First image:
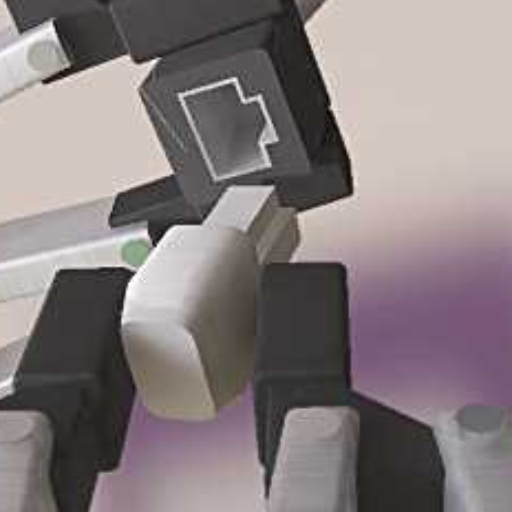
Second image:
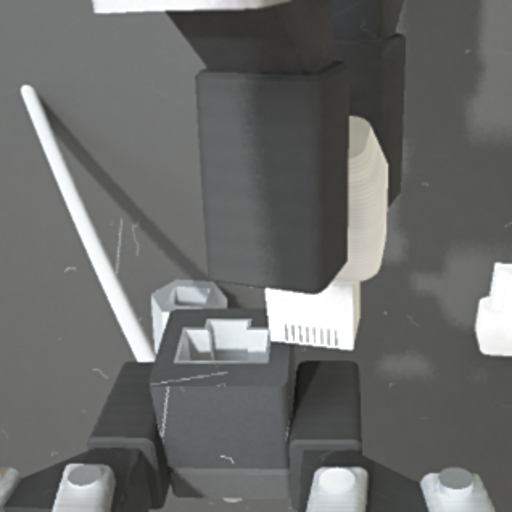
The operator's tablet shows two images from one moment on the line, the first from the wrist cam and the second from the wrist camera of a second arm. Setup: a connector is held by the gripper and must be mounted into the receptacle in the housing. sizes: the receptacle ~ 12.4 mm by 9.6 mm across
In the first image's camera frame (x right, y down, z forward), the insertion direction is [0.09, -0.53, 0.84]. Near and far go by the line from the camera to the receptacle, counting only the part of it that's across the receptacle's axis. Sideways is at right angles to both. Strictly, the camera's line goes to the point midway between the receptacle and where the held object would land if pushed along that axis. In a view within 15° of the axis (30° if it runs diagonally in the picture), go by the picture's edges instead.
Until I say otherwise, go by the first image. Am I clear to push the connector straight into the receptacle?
Not yet. Swing the connector's rear end 8 degrees right and 6 degrees to the near side, pivoting on its tip. Twist it 10 degrees counterclockwise, as seen from its rear end. Shift the connector 9.2 mm left and 9.8 mm to the near side. Then push it straight in.
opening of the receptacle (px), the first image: (225,130)
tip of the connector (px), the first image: (261,222)
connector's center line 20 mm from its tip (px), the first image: (206,308)
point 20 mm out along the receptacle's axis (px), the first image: (190,202)
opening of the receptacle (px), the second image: (224,345)
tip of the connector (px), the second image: (316,329)
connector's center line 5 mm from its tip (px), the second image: (314,304)
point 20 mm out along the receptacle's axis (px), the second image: (210,222)
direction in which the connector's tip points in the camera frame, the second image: [0.01, 0.65, 0.76]
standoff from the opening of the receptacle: 2.4 mm
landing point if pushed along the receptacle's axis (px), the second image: (316,342)
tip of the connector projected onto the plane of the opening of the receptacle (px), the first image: (264,214)
